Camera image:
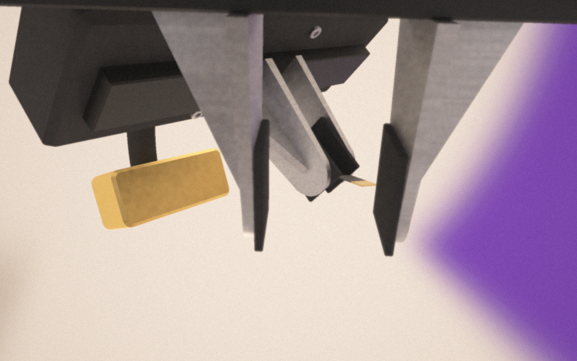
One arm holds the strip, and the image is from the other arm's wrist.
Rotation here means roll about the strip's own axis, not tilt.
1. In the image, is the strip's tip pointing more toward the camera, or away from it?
toward
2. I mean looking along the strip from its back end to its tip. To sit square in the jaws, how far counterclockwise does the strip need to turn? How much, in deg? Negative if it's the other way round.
-14.4
